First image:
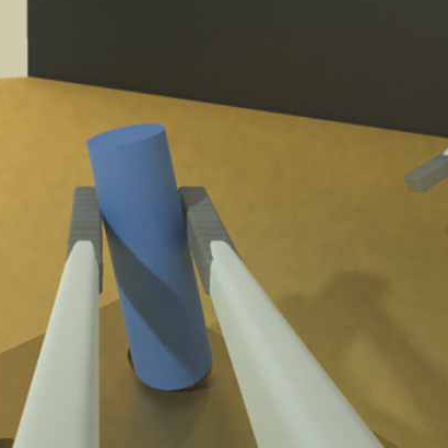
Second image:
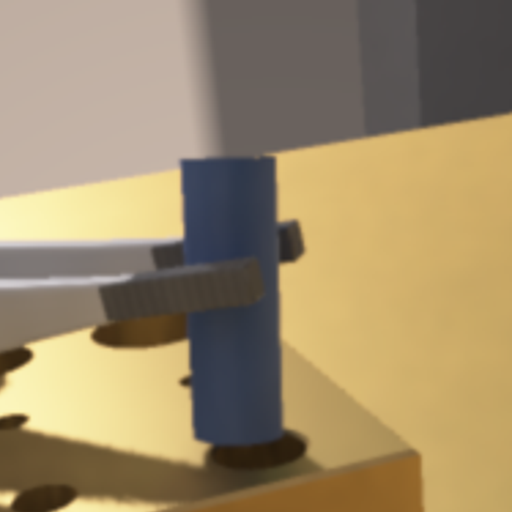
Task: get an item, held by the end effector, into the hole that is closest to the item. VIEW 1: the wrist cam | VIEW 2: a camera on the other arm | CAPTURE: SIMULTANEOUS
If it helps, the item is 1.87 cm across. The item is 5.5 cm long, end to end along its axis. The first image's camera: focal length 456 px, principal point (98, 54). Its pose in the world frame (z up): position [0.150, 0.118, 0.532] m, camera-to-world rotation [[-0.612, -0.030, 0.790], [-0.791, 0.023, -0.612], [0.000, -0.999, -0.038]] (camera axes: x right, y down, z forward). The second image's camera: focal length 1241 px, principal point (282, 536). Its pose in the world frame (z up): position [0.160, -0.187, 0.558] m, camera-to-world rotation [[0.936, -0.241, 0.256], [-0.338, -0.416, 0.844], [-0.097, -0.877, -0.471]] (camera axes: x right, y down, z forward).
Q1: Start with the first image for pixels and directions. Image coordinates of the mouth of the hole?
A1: (169, 356)

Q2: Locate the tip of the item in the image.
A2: (172, 358)

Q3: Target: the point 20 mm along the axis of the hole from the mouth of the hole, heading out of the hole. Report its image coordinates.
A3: (169, 277)

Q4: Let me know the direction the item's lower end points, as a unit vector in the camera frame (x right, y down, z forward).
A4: [0.21, 0.98, 0.03]

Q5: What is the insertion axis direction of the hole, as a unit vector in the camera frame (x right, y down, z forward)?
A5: [0.00, 1.00, 0.04]

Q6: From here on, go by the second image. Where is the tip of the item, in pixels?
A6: (238, 435)

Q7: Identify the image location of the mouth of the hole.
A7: (260, 448)

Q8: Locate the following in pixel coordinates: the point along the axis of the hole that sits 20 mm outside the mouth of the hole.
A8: (249, 356)

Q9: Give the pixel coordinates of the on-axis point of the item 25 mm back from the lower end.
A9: (233, 312)

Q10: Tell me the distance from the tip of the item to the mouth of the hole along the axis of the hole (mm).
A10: 2.8

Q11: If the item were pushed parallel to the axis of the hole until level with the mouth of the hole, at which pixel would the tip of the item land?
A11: (239, 447)

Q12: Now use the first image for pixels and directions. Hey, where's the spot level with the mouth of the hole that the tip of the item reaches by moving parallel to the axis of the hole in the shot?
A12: (172, 370)

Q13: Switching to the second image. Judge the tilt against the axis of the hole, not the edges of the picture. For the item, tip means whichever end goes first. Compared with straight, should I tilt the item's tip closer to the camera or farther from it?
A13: Farther from the camera.

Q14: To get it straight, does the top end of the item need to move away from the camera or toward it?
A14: Toward

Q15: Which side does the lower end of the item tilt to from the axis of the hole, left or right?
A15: Left

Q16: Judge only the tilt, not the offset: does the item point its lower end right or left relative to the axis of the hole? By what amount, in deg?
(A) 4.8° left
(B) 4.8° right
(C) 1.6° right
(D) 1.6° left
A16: A

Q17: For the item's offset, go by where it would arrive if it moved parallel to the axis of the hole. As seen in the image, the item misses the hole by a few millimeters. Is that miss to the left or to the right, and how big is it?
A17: To the left, 4.2 mm

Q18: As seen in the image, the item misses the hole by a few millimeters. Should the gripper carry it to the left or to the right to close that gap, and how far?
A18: To the right, 4.2 mm

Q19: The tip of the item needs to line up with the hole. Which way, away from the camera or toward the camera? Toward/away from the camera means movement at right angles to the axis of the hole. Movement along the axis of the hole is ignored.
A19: Toward
